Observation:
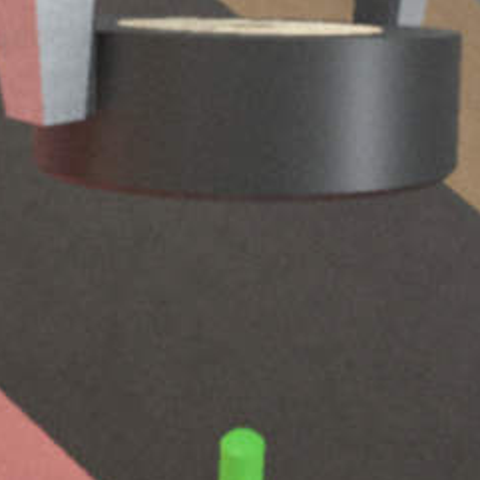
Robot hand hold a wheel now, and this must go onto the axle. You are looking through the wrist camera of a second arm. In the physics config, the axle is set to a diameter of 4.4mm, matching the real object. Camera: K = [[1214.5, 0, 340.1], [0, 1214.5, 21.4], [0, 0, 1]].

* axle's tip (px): [243, 437]
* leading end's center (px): [247, 164]
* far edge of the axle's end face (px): [243, 428]
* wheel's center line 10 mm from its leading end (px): [250, 60]
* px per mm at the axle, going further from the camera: 6.0
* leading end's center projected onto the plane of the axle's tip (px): [232, 441]
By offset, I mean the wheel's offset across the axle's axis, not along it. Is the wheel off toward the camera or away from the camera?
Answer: toward the camera
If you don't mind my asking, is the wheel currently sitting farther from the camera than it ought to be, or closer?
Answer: closer
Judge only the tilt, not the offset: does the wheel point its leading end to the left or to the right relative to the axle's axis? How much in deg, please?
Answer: 1 deg right
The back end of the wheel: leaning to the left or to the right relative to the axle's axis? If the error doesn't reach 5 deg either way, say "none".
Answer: none
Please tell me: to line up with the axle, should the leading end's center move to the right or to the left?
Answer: right
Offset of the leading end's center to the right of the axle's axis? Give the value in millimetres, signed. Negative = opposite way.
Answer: -1.0
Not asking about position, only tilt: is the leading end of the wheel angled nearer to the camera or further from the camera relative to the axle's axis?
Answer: nearer
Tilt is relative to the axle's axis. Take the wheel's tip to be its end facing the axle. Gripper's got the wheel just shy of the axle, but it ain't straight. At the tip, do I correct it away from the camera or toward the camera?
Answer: Away
